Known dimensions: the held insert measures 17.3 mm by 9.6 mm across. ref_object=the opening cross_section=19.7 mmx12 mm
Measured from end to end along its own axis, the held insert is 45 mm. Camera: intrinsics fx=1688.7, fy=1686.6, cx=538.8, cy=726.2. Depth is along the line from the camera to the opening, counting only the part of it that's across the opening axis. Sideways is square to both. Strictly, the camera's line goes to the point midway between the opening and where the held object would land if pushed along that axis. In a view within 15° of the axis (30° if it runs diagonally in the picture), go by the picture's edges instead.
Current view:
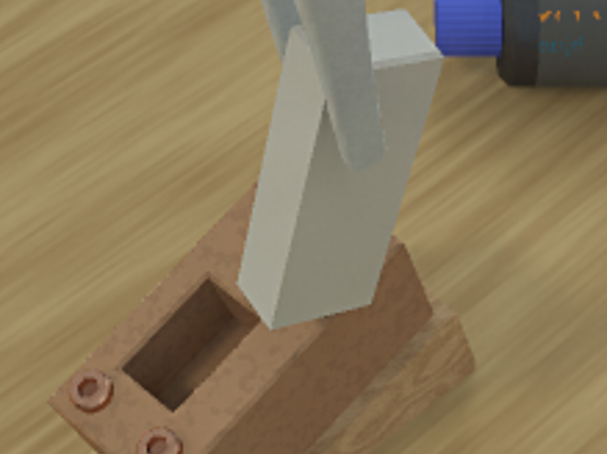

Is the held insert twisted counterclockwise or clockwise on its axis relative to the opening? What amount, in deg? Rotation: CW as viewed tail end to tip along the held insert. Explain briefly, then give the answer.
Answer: Across its tip, its midline runs from (256, 309) to (349, 286)
Matched to the opening, that would run from (265, 318) to (341, 277)
So it's rolled about 14° clockwise
Answer: Clockwise, 14 deg

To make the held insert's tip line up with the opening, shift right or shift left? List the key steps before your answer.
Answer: Tip at (304, 297), opening at (189, 342)
Gap along the axis ≈ 8.1 mm
Pushed straight in, it lands at (319, 324)
Its miss has a component of 119.0 px right
Scale that way ≈ 6.58 px/mm
Offset = 119.0 / 6.58 = 18.1 mm
Answer: Left

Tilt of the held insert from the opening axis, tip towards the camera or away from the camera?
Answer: Towards

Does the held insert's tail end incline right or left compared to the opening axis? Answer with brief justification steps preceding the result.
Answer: Tip at (304, 297)
30 mm back along its center line: (346, 131)
If it were straight, that would be at (239, 181)
The difference has a component of 119.7 px right
At about 7.62 px/mm, that's 119.7 / 7.62 = 15.7 mm
Its tail end leans asin(15.7 / 30) = 32° that way, so its tip points left
Answer: Right
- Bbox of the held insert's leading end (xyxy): [242, 266, 364, 329]
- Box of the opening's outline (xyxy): [119, 275, 260, 411]
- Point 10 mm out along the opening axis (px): (166, 310)
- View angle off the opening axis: 34 deg
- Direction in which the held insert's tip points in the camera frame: [-0.30, 0.53, 0.79]
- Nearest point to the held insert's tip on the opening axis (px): (170, 316)
